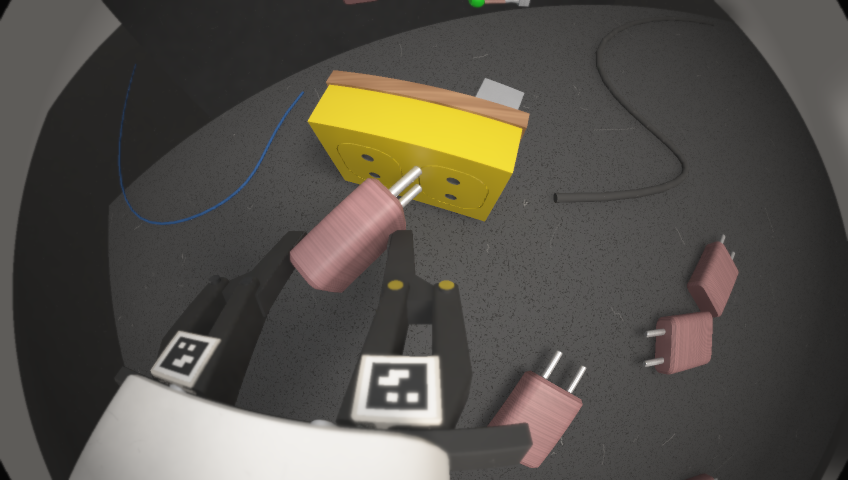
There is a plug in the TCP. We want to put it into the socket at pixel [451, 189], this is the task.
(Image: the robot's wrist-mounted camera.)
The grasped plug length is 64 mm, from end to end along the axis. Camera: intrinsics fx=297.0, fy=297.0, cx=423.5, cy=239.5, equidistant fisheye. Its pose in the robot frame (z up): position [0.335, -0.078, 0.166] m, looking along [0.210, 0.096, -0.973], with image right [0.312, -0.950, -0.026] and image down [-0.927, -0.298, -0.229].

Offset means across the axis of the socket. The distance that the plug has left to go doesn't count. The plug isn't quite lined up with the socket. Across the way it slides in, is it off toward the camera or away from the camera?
toward
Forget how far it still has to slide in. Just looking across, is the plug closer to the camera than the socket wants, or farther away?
closer
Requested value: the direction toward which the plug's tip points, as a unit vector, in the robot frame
[0.89, -0.45, -0.01]
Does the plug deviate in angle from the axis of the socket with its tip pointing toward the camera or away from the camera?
Toward
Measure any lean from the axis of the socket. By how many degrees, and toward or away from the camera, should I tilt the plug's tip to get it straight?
3 degrees, away from the camera.
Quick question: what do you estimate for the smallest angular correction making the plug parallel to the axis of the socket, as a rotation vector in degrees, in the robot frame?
[0, -1, 27]
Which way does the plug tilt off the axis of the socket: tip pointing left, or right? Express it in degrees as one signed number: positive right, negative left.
27
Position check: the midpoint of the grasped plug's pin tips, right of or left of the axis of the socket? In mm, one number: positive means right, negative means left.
-15.8
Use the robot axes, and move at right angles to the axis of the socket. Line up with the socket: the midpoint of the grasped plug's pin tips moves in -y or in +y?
-y
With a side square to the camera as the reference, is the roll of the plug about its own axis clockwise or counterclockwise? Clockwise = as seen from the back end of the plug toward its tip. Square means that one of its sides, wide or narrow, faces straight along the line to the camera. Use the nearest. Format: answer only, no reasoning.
Counterclockwise
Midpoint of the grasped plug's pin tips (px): (419, 178)
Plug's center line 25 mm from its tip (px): (378, 215)
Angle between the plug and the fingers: 63 deg
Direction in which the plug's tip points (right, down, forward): [0.71, -0.69, 0.16]
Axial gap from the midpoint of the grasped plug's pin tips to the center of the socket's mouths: 2.2 mm
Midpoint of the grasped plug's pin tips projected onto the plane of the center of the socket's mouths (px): (421, 174)
